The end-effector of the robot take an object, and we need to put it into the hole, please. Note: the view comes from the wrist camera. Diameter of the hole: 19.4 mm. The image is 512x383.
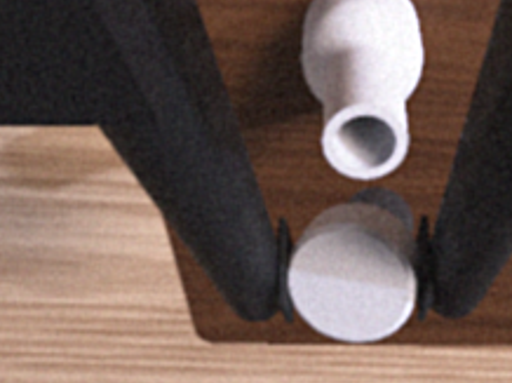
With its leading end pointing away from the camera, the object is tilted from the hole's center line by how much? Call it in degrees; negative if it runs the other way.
20
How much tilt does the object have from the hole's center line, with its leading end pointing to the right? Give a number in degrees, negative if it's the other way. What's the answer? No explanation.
11
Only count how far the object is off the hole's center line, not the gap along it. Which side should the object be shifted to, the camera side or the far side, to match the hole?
The far side, 10.9 mm.
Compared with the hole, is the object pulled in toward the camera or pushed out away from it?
Pulled in
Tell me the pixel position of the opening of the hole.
[365, 143]
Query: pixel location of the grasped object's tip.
[377, 222]
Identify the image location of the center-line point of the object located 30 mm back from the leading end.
[352, 278]
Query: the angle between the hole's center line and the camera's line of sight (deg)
34°
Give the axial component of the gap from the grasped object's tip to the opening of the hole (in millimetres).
48.9 mm
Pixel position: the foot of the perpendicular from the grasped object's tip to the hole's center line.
[369, 255]
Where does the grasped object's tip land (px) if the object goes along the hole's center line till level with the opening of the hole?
[371, 110]
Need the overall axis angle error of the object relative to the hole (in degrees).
22°
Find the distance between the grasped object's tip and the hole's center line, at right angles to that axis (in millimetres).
11.2 mm
